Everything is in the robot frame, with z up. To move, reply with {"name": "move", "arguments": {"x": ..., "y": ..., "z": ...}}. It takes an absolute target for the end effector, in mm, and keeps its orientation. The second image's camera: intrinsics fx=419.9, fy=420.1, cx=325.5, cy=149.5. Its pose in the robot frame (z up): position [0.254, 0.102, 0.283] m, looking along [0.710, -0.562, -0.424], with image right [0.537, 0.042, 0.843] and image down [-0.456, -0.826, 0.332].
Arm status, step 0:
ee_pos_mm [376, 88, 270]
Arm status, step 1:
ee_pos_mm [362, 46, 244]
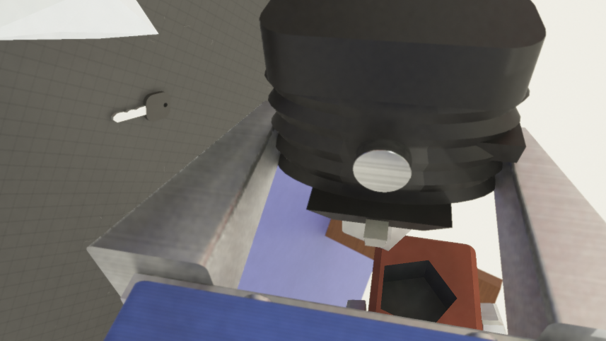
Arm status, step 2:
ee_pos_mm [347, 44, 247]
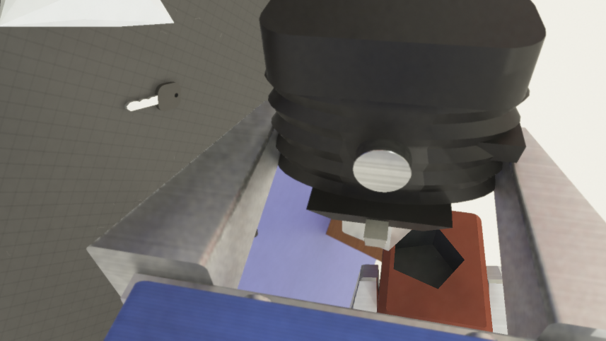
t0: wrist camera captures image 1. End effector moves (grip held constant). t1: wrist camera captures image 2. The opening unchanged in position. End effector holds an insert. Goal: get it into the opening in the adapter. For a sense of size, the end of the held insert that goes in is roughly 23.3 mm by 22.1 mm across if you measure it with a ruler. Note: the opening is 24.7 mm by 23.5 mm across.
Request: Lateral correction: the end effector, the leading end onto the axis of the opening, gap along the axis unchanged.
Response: {"name": "move", "arguments": {"x": 360, "y": 46, "z": 261}}
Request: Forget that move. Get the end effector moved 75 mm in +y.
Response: {"name": "move", "arguments": {"x": 347, "y": 119, "z": 247}}
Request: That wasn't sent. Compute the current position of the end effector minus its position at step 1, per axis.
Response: [-15, -2, 3]
